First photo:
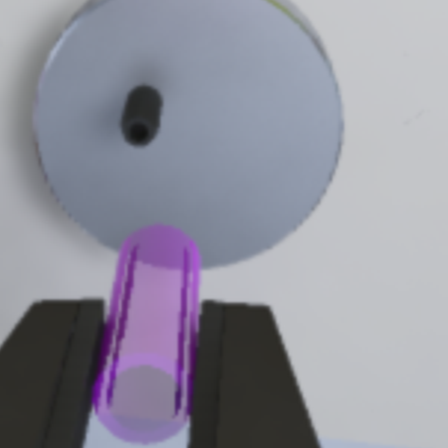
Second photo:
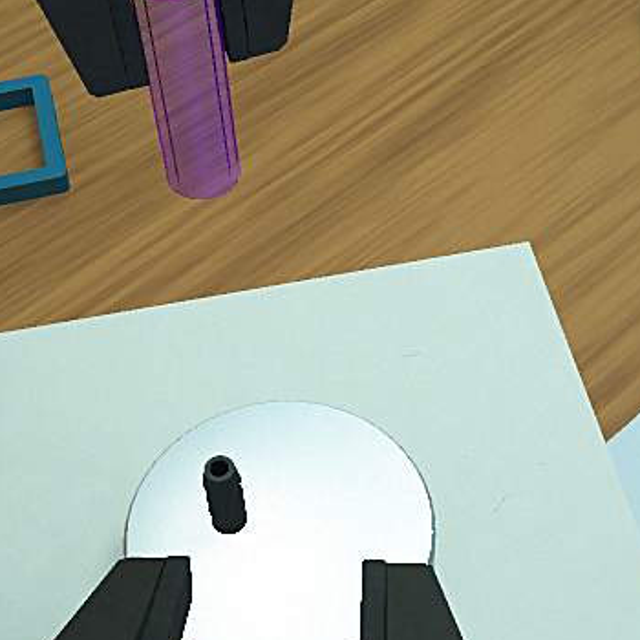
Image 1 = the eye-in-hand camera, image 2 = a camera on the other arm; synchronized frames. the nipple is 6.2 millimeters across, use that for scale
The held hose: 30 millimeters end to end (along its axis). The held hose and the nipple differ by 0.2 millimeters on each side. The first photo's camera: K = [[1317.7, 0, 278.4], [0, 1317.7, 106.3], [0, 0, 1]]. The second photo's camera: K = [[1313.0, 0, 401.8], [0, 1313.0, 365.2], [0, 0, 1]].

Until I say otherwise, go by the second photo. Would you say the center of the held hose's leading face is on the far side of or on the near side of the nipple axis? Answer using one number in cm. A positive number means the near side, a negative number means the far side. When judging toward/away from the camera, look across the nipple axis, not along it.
-0.49

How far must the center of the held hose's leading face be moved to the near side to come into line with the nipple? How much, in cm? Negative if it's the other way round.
0.49

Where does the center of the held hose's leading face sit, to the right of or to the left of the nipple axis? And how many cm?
0.52 cm right

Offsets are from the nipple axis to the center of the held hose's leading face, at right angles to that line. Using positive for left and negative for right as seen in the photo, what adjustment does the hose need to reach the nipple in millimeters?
+5.2 mm
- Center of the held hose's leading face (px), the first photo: (159, 261)
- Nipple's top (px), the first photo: (138, 132)
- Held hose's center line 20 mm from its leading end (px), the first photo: (150, 345)
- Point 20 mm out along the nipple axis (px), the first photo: (130, 176)
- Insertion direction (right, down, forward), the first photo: [-0.04, -0.29, 0.96]
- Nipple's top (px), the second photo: (219, 468)
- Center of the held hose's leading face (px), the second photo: (203, 174)
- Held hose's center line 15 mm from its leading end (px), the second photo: (188, 81)
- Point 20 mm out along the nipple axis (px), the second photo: (204, 396)
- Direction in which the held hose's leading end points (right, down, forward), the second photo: [-0.01, 0.59, 0.81]
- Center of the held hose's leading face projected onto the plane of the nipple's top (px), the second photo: (247, 436)
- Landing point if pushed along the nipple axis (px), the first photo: (176, 106)
